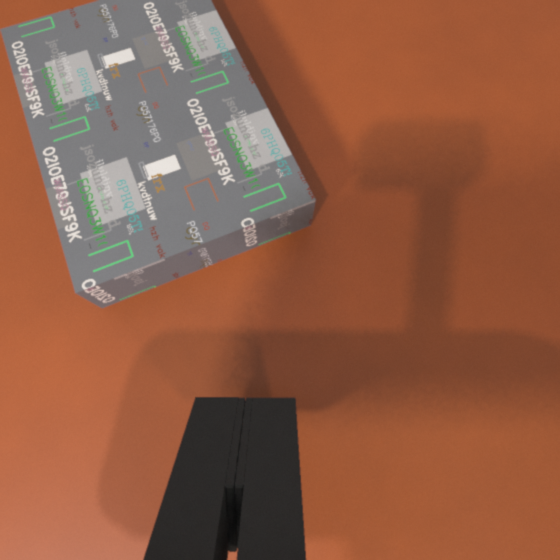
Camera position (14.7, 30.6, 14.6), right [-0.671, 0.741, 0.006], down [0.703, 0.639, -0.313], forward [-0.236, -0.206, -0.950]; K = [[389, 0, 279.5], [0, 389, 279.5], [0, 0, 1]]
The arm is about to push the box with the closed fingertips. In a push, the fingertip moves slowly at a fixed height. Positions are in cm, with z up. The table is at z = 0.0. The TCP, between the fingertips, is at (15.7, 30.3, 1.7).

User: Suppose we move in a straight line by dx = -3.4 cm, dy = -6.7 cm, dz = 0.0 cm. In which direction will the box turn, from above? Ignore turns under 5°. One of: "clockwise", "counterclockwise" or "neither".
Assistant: neither
